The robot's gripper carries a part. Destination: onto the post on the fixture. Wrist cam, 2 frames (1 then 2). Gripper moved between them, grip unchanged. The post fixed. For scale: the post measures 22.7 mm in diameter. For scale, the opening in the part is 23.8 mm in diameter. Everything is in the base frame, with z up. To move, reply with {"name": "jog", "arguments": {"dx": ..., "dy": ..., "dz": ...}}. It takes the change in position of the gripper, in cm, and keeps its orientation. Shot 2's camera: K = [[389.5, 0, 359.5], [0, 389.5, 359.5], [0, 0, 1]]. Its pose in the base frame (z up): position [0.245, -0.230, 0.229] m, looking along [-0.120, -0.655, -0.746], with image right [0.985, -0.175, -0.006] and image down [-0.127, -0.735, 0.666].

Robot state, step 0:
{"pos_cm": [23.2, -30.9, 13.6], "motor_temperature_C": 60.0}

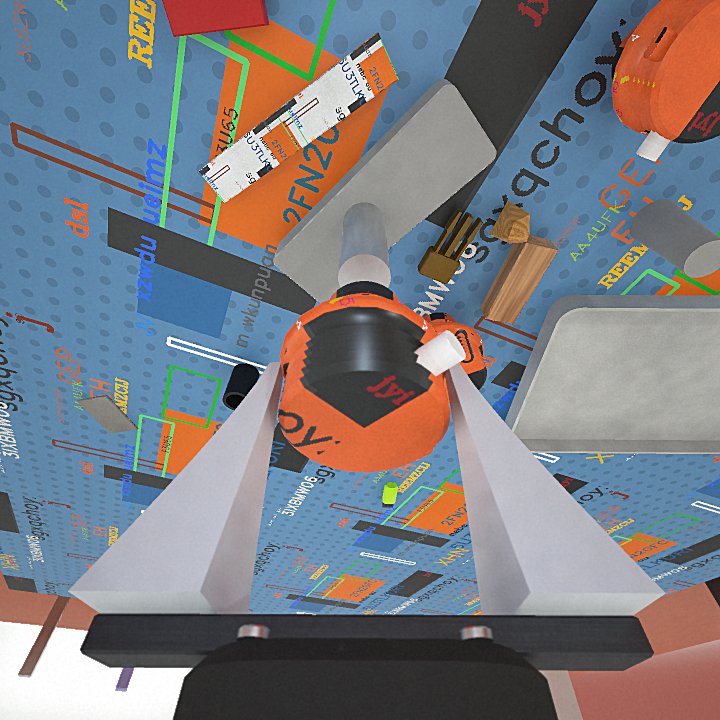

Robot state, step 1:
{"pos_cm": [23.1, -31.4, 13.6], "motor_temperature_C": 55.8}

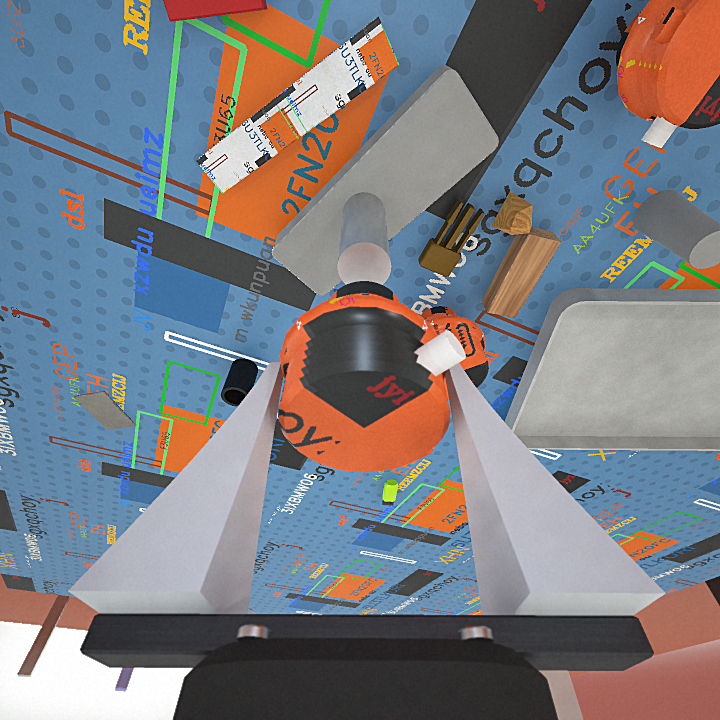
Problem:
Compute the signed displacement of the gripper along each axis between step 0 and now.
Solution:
[-0.1, -0.5, 0.0]
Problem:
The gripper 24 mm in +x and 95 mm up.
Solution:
{"name": "jog", "arguments": {"dx": 2.4, "dy": 0.0, "dz": 9.5}}
